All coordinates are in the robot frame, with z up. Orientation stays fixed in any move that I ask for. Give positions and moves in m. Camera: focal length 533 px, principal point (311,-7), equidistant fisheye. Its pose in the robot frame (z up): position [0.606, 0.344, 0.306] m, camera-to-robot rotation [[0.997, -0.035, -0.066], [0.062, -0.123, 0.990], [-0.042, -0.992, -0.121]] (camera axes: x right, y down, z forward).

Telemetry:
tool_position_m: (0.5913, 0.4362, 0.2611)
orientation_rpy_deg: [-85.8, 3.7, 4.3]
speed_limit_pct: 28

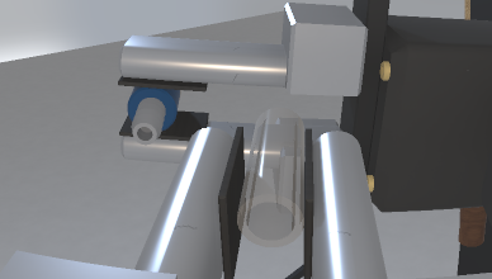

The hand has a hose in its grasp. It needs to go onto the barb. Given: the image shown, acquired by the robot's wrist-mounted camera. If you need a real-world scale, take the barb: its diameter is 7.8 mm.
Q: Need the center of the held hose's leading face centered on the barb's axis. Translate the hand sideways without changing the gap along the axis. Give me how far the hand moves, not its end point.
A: (-0.0321, -0.0072, -0.0028)
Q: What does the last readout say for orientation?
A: [-85.8, 3.7, 4.3]
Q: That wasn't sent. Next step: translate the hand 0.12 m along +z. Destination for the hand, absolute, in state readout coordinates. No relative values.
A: (0.5913, 0.4362, 0.3811)
